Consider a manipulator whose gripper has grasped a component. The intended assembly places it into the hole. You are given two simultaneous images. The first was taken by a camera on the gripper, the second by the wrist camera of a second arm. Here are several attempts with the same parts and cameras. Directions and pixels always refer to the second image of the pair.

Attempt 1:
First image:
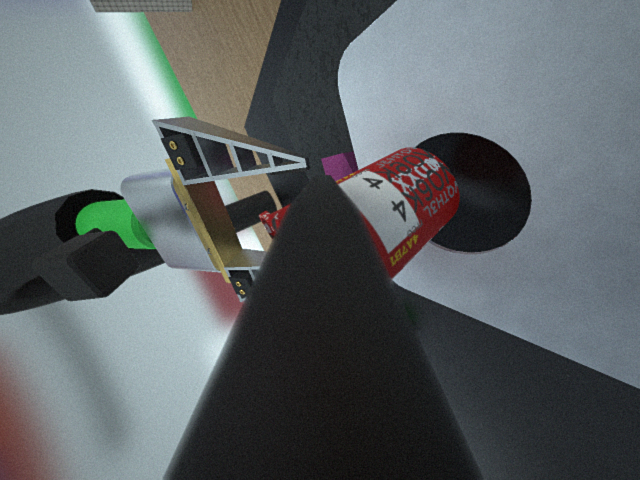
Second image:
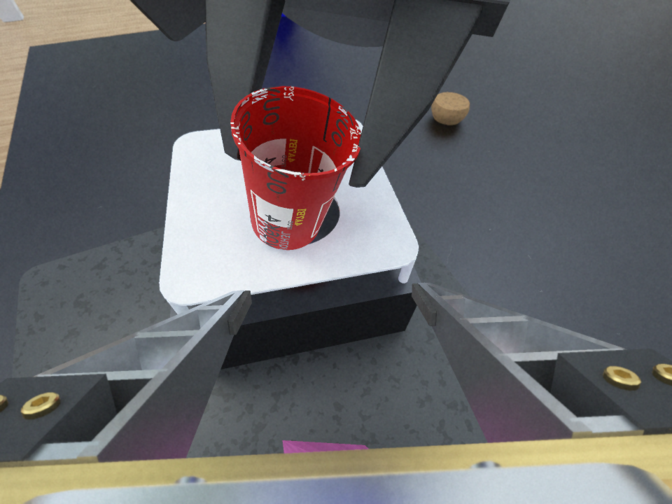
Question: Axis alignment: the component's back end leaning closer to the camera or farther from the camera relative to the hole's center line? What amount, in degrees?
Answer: 7° closer
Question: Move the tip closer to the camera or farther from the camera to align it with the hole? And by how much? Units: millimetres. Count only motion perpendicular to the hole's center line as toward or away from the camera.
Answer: 9.6 mm farther
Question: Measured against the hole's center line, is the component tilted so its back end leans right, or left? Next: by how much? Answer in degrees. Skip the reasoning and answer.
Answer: 9° right

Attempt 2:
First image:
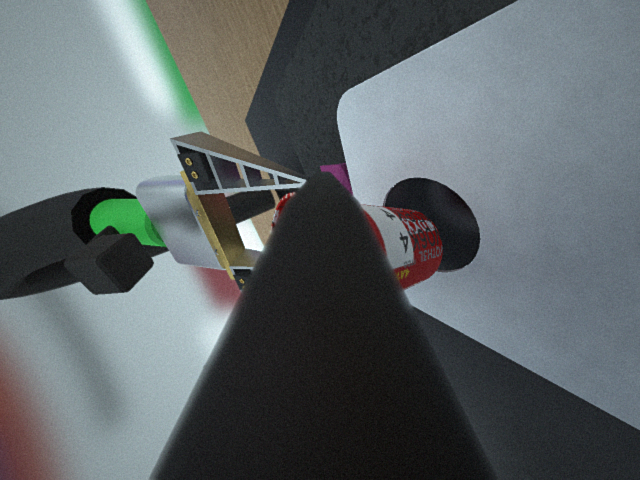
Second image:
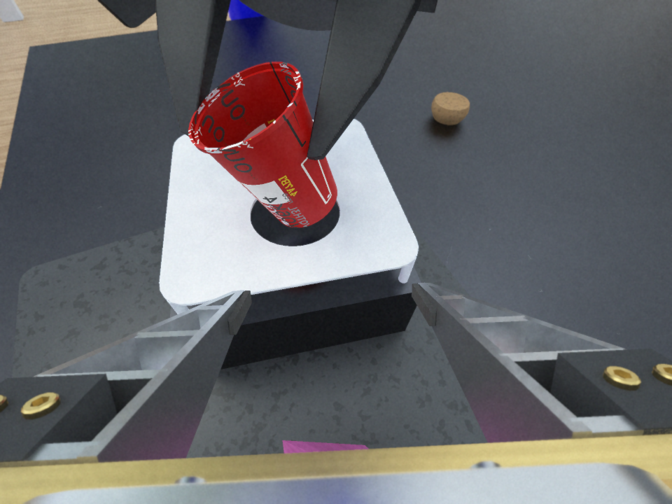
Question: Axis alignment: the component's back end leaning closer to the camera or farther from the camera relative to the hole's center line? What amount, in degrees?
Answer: 3° closer
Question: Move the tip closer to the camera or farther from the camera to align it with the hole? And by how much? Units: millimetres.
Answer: 1.8 mm farther
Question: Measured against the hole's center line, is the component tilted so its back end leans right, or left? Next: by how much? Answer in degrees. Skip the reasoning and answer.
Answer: 21° left

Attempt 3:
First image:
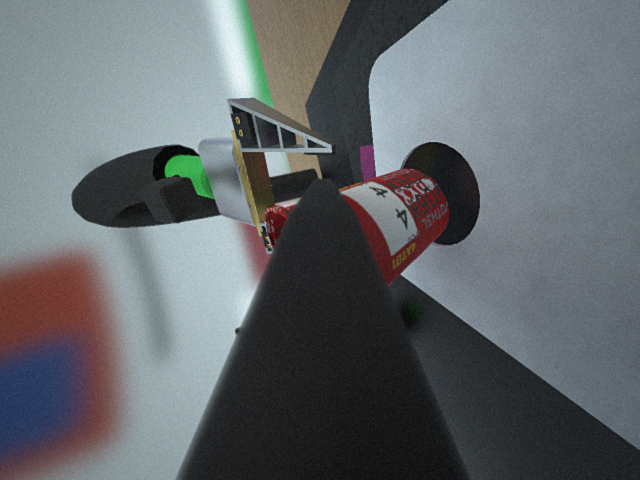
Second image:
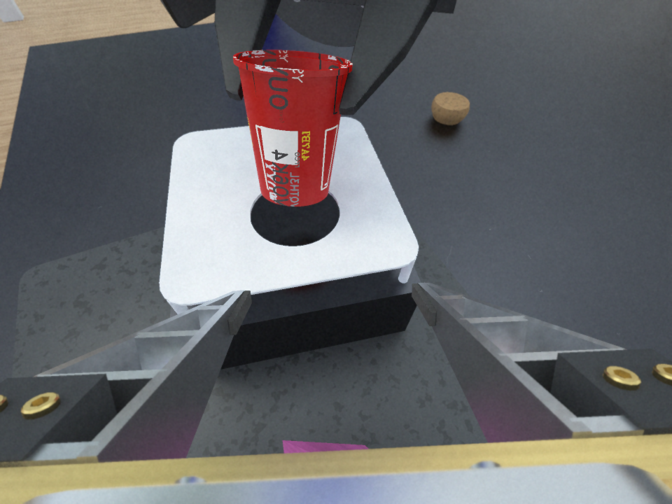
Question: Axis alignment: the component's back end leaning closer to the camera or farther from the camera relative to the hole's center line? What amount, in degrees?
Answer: 15° farther
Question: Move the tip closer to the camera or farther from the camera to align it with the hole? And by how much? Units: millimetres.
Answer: 2.3 mm closer
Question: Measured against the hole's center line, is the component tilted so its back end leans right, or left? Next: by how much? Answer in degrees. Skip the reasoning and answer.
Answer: 5° right

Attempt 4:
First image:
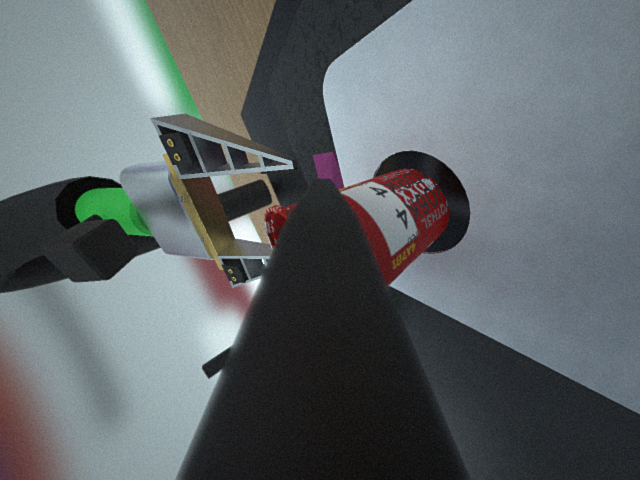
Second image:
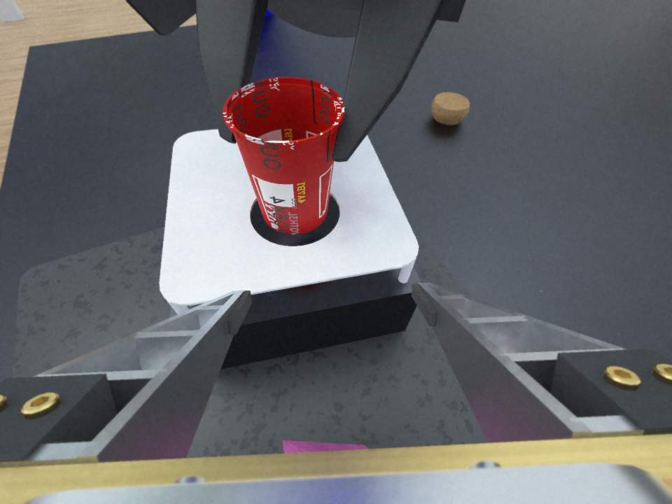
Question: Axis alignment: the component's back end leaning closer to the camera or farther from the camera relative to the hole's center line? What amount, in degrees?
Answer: 0°
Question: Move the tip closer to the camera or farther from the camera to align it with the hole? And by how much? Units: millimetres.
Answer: 0.0 mm
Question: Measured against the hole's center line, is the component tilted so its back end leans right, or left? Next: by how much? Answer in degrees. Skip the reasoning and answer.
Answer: 0°

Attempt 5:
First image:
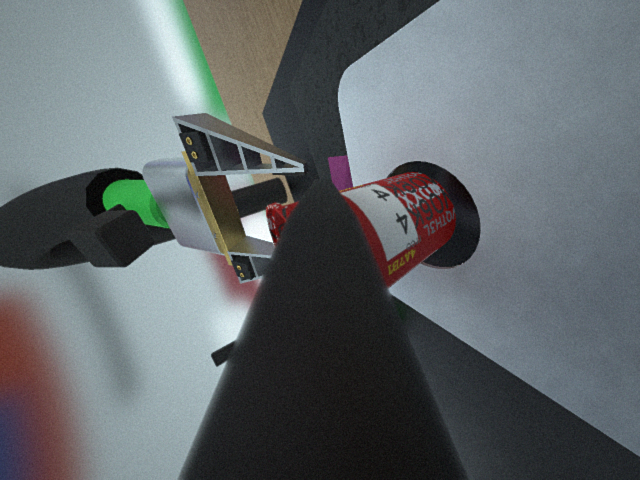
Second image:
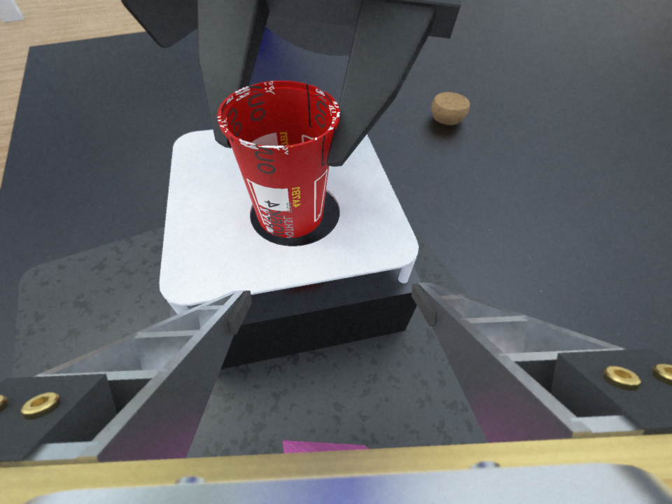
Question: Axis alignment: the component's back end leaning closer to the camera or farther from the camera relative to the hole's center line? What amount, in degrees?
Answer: 0°
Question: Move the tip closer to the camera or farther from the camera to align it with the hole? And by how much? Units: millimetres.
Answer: 1.4 mm farther
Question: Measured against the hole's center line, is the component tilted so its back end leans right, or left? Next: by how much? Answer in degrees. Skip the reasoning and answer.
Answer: 0°
